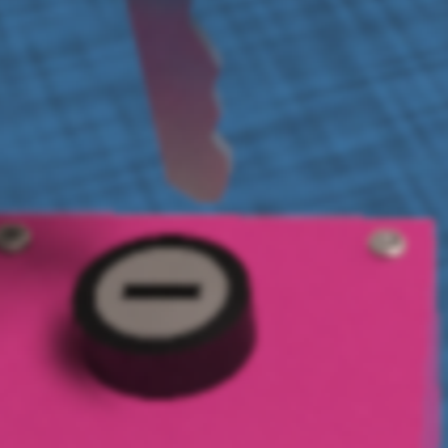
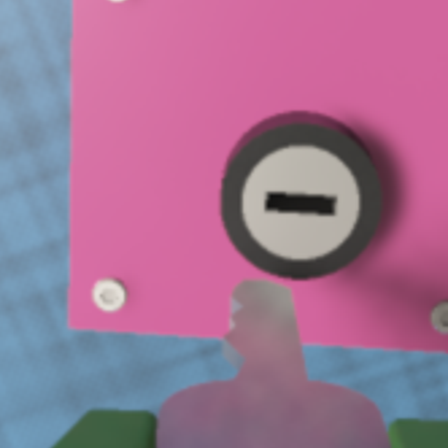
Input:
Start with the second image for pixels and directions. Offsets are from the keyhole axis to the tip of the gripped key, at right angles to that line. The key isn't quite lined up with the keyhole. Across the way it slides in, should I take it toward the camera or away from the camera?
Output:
toward

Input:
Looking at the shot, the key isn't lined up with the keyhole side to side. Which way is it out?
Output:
Left

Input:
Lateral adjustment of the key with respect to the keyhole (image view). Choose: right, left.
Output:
Right

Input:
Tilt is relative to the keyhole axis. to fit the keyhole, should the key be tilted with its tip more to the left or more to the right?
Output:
right
